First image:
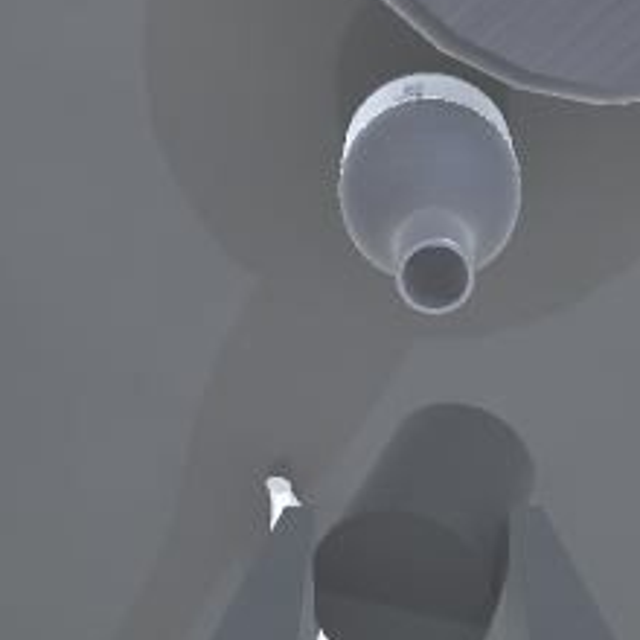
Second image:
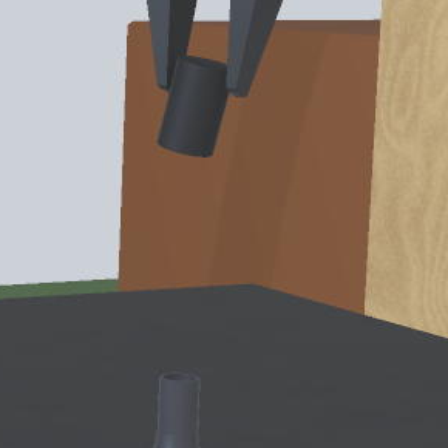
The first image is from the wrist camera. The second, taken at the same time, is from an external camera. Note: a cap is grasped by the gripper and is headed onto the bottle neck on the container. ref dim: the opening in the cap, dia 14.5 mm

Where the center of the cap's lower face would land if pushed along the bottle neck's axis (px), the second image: [175, 378]
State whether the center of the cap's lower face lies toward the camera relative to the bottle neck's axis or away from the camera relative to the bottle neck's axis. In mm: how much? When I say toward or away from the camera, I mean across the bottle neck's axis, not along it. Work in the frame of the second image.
1.5 mm toward
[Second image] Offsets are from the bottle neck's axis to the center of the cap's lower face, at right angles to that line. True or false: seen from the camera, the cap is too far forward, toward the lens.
True
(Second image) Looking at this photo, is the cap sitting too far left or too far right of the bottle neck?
It's sitting too far left.
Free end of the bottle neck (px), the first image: [435, 277]
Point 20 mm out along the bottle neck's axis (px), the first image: [437, 320]
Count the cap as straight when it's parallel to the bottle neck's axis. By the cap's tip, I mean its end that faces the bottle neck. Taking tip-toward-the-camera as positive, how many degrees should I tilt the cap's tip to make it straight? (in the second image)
6 degrees
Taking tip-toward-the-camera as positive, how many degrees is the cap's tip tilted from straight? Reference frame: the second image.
-6 degrees
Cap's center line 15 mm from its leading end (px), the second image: [196, 103]
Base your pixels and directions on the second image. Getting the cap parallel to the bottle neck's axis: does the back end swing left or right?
Left
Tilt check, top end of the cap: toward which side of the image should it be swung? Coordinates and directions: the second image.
Left
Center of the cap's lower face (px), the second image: [184, 148]
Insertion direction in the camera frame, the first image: [-0.01, -0.38, 0.92]
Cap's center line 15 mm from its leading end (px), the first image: [428, 535]
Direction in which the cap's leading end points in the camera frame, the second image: [-0.18, 0.94, 0.29]
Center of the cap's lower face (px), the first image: [456, 477]
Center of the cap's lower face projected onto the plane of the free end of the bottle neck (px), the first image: [440, 266]
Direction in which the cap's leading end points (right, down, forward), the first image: [0.22, -0.33, 0.92]
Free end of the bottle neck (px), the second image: [179, 377]
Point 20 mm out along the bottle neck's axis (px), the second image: [182, 317]
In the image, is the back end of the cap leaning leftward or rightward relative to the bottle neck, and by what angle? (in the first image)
Leftward, 13°
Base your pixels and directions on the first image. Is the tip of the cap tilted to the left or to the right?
The tip is tilted to the right.
